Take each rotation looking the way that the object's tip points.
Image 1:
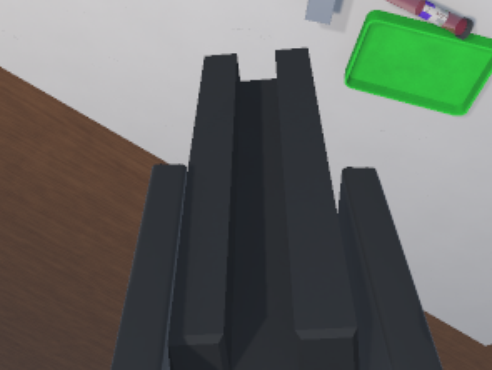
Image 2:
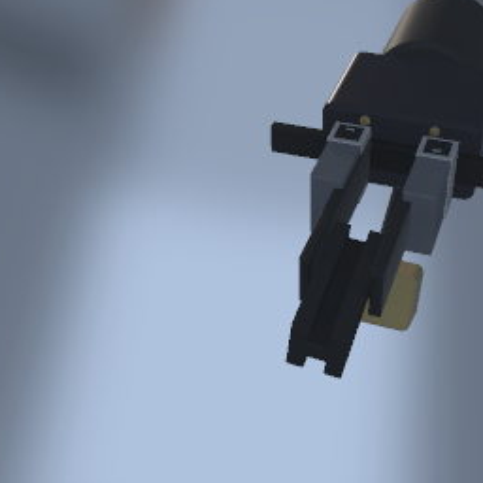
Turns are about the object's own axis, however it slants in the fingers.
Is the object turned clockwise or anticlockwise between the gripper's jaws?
anticlockwise

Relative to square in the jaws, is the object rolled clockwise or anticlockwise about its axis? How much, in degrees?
7° anticlockwise
